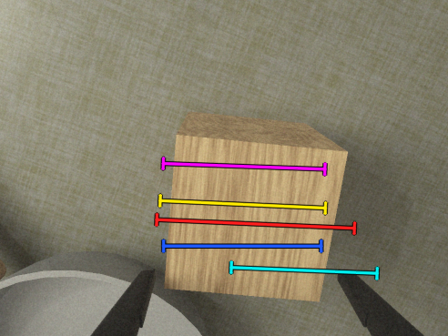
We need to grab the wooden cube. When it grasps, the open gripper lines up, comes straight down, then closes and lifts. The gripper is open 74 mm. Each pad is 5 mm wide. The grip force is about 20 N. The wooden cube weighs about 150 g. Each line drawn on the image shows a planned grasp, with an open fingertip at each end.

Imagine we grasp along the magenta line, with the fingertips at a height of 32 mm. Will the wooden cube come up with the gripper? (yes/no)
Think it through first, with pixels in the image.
Open fingertips: (163, 163) and (324, 169)
Way in: clear.
The fingers overlap it by 31 mm from their tips.
Width at the pads: 62 mm
Once gripped, the pads press on it head-on.
Weight: about 150 g
Center of mass: (245, 193), 13 mm horizontally from the middle of where it's gripped
The pads can hold that.
Answer: yes
